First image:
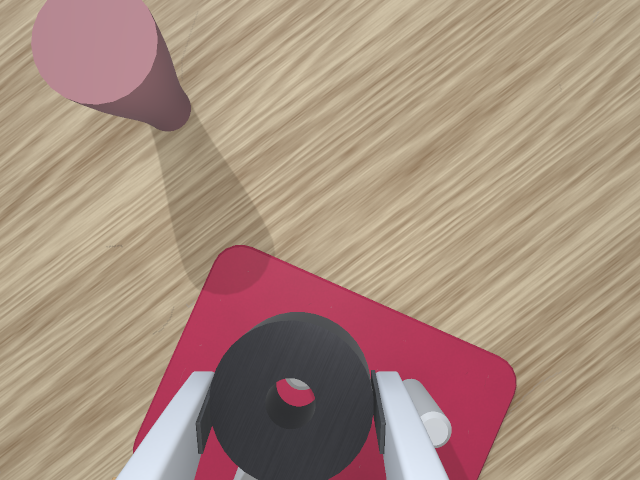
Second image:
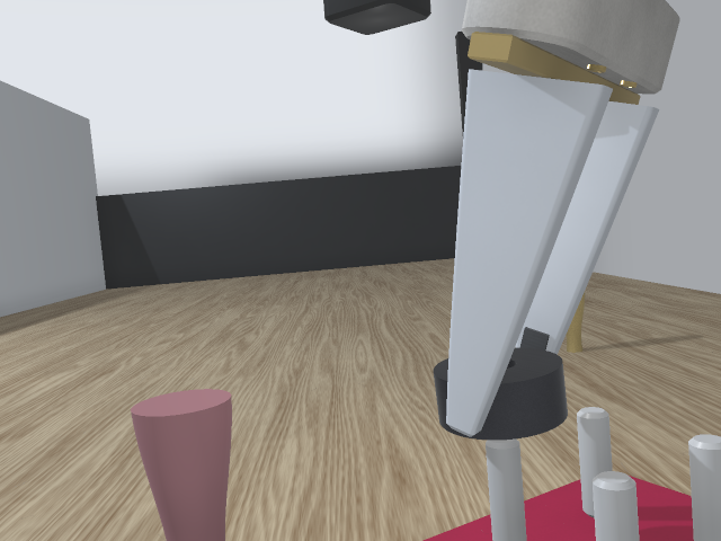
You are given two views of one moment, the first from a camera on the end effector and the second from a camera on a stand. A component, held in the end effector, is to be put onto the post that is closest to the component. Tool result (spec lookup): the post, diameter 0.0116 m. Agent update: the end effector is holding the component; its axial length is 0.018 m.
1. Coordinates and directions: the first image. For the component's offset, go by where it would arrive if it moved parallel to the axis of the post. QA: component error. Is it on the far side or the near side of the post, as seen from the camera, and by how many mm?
Far side, 1.1 mm
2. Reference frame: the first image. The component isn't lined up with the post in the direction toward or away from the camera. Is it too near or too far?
Too far
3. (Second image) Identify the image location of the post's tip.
(502,438)
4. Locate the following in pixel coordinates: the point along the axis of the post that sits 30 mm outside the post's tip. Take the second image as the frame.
(495,352)
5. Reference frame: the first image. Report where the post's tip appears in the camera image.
(302,373)
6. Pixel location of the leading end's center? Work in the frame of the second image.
(502,415)
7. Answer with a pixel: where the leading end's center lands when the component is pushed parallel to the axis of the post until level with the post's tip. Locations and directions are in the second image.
(504,440)
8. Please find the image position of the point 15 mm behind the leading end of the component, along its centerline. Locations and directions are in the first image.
(291,400)
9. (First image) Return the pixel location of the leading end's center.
(298,384)
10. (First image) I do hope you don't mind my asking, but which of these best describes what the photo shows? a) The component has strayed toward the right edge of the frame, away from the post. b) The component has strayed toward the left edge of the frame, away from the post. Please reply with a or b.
b
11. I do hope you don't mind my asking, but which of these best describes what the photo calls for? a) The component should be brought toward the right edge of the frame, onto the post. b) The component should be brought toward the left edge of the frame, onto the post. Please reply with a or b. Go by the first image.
a
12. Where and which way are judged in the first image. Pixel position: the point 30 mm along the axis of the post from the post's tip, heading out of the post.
(297,405)
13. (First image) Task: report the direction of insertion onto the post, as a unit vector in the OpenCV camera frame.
[0.00, 0.01, 1.00]
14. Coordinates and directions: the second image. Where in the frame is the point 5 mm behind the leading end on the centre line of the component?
(500,401)
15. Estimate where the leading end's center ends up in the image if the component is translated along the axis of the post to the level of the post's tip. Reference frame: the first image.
(299,376)
